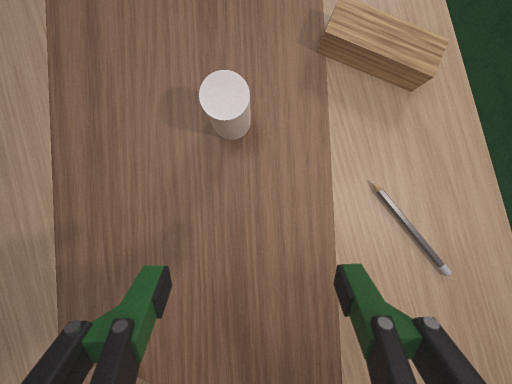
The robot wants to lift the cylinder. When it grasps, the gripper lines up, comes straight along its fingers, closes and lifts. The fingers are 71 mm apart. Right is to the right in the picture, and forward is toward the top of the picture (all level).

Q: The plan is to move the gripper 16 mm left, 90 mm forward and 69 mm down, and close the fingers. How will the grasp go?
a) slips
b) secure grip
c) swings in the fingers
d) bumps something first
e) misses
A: e

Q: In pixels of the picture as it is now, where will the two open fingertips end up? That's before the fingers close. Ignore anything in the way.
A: (178, 114) and (281, 114)

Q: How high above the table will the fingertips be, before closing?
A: 75 mm

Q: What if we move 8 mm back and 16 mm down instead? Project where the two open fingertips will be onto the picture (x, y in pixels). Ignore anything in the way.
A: (180, 282) and (325, 281)

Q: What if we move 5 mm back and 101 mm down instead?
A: (208, 243) and (296, 243)
